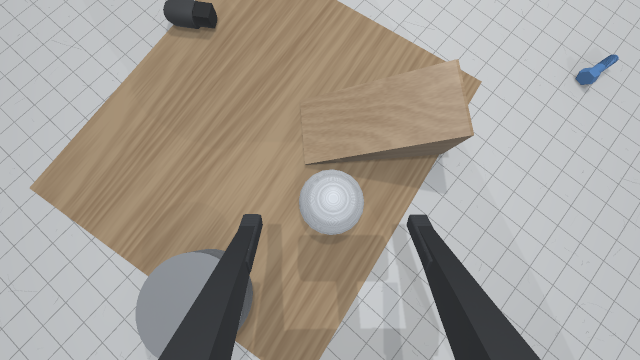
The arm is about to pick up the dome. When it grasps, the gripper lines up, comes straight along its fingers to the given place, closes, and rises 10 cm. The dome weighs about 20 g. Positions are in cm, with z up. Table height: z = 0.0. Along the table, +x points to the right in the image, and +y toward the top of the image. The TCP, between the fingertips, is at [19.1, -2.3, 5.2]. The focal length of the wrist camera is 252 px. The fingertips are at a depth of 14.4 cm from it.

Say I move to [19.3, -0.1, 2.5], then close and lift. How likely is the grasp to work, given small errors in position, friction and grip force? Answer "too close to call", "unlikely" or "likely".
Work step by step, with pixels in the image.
Open fingertips: [274, 189] and [393, 189]
Their height above the table: 2.5 cm
Way in: clear.
The fingers overlap it by 0.4 cm from their tips.
They meet a corner or a slope.
That's too steep for friction to hold.
Answer: unlikely

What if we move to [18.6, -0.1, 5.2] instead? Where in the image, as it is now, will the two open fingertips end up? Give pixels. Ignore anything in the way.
[253, 182] and [395, 182]

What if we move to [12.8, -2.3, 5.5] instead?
[146, 219] and [296, 219]
